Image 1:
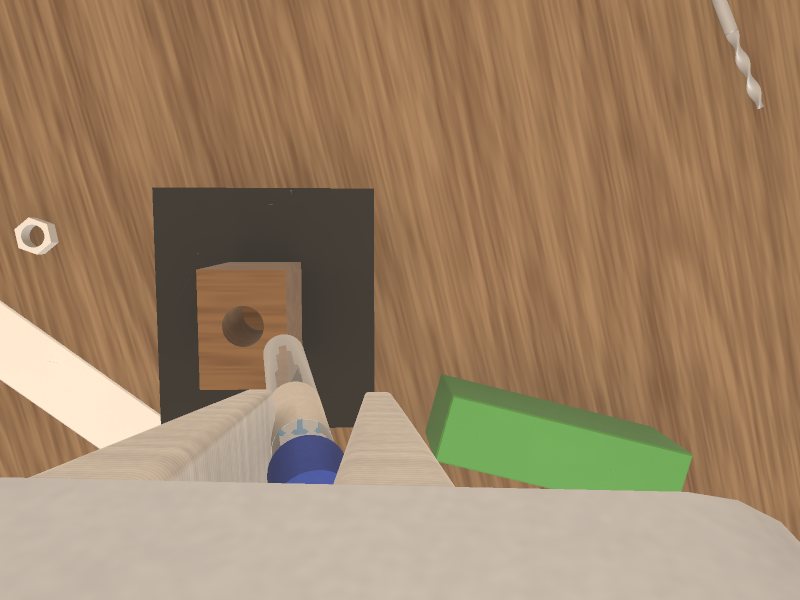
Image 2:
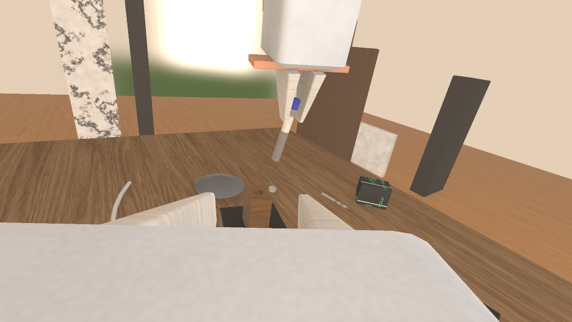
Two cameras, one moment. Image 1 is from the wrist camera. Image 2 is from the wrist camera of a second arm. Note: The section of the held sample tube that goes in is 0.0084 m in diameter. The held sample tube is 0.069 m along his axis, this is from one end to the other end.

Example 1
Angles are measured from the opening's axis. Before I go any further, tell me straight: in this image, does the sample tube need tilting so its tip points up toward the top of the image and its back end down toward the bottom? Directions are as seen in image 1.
No
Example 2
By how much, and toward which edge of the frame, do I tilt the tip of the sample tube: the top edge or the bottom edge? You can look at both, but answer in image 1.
4.6° toward the bottom edge
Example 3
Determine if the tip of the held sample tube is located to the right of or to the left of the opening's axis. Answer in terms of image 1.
Right
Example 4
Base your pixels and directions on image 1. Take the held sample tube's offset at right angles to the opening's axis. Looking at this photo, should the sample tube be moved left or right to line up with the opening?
It should be moved left.
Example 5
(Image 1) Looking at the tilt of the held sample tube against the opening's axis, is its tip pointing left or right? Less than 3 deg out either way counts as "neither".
Left
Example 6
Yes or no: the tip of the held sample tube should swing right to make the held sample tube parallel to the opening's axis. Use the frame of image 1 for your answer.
Yes
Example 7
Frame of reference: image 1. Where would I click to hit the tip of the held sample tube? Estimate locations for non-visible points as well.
[283, 352]
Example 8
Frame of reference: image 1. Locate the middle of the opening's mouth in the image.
[242, 326]
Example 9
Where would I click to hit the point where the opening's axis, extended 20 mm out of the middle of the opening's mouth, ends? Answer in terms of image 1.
[227, 338]
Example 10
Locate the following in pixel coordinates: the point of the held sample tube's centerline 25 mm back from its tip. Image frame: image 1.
[291, 389]
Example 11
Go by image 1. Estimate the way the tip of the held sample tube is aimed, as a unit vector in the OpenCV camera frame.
[-0.22, -0.18, 0.96]
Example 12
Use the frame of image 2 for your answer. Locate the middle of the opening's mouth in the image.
[258, 192]
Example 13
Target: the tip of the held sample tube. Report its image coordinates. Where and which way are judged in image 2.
[275, 159]
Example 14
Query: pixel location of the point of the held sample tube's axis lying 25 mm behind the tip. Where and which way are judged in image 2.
[282, 138]
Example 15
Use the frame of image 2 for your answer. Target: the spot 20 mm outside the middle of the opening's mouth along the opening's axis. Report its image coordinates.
[259, 176]
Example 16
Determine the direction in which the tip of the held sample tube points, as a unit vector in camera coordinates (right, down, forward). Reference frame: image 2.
[-0.31, 0.86, 0.39]
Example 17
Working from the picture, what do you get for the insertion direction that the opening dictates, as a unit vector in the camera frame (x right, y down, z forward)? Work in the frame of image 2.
[-0.13, 0.91, 0.39]
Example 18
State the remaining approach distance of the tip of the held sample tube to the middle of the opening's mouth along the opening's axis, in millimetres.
40 mm
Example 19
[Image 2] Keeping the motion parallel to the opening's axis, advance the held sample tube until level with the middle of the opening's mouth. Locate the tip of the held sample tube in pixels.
[271, 191]
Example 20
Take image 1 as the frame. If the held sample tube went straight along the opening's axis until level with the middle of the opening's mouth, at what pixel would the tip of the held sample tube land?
[301, 325]
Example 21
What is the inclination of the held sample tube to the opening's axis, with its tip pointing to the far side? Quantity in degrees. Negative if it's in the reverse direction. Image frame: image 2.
1.3
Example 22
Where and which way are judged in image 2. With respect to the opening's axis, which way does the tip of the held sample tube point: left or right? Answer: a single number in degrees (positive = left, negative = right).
10.6
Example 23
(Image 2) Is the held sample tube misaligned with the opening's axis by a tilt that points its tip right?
No
